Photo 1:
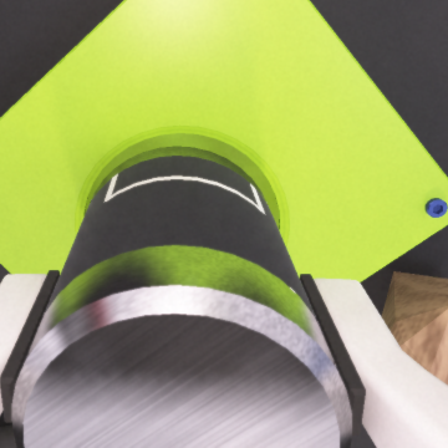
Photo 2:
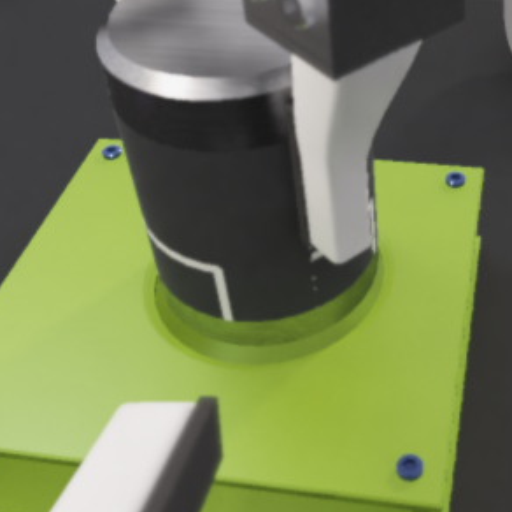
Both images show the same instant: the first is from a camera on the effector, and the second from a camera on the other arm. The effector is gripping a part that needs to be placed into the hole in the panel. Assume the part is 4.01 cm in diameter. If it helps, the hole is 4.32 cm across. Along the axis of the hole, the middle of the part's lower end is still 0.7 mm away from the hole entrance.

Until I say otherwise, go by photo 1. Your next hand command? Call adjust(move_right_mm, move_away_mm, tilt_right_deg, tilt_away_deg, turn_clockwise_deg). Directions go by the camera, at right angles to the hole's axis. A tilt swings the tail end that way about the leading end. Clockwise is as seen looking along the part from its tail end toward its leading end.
adjust(0.7, -0.2, 0, 0, 0)
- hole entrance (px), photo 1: (180, 229)
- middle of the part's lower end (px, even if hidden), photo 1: (177, 231)
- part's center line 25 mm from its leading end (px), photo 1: (177, 297)
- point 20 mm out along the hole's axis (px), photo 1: (182, 279)
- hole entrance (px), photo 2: (269, 270)
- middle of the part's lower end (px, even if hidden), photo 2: (272, 269)
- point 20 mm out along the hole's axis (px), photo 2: (256, 189)
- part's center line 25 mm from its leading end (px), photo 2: (255, 165)
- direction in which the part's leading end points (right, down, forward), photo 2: [0.03, 0.77, 0.64]
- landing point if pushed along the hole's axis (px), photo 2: (272, 271)
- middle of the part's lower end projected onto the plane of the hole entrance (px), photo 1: (177, 229)
